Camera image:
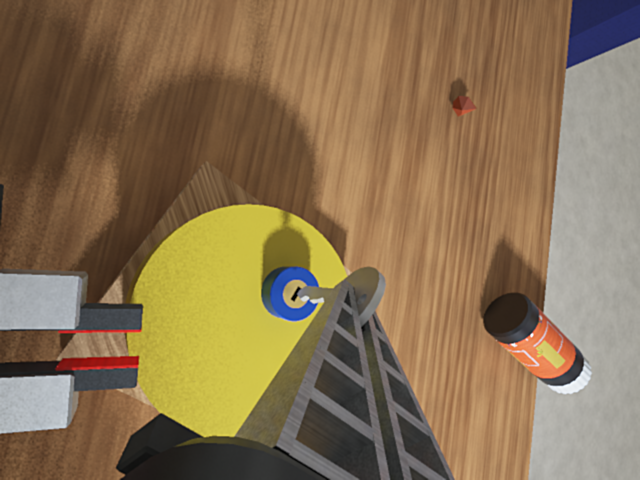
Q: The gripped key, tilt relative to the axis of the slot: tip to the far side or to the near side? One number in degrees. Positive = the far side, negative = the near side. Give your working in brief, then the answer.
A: Tip at x=300, y=293
50 mm back along its center line: x=362, y=301
If it were straight, that would be at x=363, y=302
The difference has a component of 1.4 px to the near side
At about 2.54 px/mm, that's 1.4 / 2.54 = 0.6 mm
Its rear end leans asin(0.6 / 50) = 1° that way, so its tip points to the far side
=> 1

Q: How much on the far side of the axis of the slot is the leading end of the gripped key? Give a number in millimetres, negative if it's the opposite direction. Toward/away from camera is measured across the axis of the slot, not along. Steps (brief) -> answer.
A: Tip at x=300, y=293, slot at x=296, y=293
Gap along the axis ≈ 7.3 mm
Pushed straight in, it lands at x=293, y=292
Its miss has a component of 2.8 px to the near side
Scale that way ≈ 2.01 px/mm
Offset = 2.8 / 2.01 = 1.4 mm
=> -1.4

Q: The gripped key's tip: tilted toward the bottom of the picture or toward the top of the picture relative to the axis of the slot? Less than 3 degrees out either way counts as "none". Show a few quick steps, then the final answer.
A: Tip at x=300, y=293
50 mm back along its center line: x=362, y=301
If it were straight, that would be at x=363, y=302
The difference has a component of 1.0 px toward the top of the picture
At about 3.06 px/mm, that's 1.0 / 3.06 = 0.3 mm
Its rear end leans asin(0.3 / 50) = 0° that way
=> none
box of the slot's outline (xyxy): [290, 285, 302, 302]
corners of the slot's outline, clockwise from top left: x=298, y=285, x=302, y=288, x=294, y=302, x=290, y=299
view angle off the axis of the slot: 24 degrees
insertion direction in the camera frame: [-0.46, 0.05, 0.89]
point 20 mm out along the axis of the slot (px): x=316, y=297
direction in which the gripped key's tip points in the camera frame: [-0.45, 0.06, 0.89]
